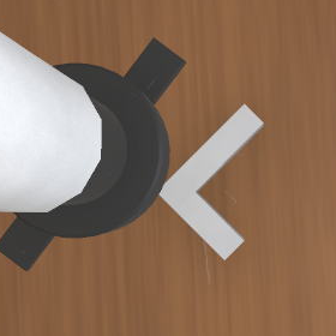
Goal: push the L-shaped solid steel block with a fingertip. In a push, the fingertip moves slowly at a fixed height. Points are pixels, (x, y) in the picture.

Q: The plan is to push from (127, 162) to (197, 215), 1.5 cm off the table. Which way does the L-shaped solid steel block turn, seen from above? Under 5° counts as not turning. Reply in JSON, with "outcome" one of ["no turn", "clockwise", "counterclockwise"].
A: {"outcome": "counterclockwise"}
